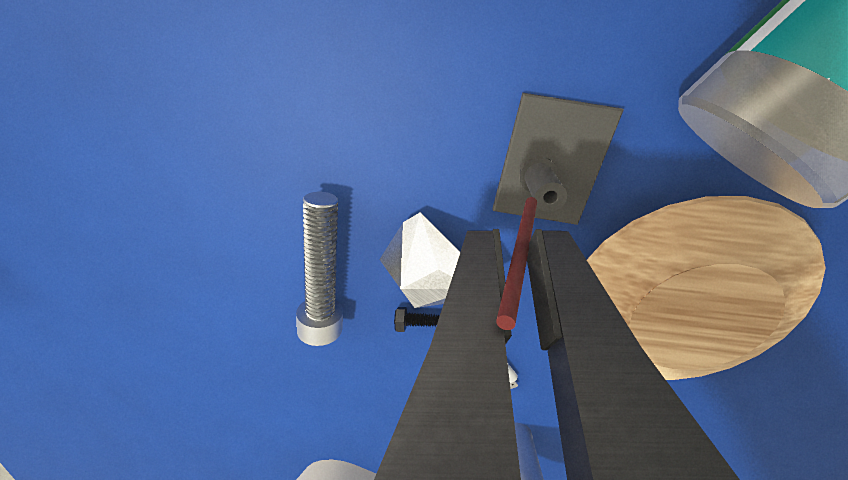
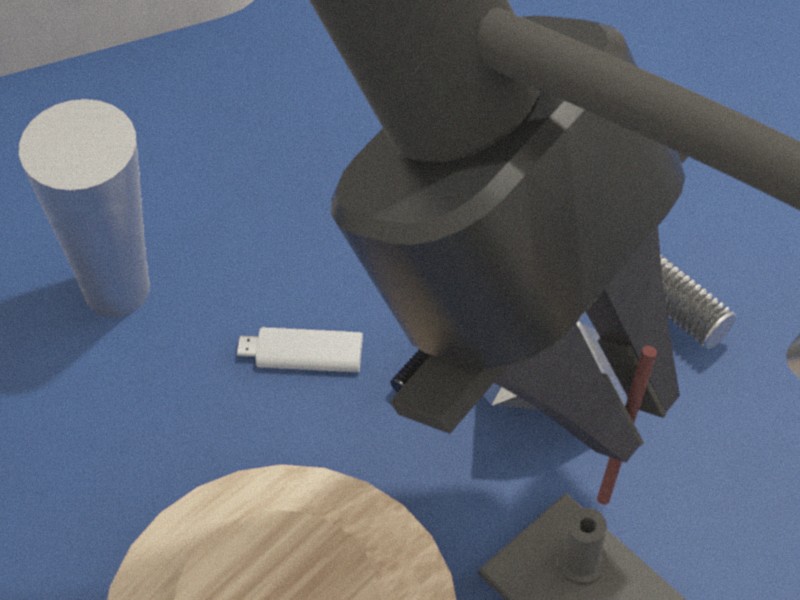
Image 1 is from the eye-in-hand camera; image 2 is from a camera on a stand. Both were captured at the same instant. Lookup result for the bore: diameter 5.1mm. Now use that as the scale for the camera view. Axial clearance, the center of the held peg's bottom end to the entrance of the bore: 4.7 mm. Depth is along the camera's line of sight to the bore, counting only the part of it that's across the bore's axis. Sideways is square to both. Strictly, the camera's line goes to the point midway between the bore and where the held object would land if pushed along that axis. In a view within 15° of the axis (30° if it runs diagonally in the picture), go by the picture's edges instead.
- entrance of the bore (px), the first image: (550, 197)
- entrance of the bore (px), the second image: (587, 525)
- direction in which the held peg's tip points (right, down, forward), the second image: [-0.12, 0.72, 0.68]
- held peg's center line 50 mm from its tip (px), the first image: (514, 283)
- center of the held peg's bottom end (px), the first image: (531, 202)
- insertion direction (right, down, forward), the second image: [0.02, 0.57, 0.82]
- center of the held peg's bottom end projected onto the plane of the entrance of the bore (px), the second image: (602, 506)
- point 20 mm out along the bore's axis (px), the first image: (564, 221)
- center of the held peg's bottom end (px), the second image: (603, 499)
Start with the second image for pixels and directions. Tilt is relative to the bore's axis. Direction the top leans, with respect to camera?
Away from the camera.
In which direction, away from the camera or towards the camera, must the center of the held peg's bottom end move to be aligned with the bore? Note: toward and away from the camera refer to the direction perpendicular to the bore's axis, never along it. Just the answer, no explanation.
towards
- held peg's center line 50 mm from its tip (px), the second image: (638, 386)
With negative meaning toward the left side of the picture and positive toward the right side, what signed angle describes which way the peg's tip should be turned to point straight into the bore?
+5°
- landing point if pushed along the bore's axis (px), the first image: (529, 197)
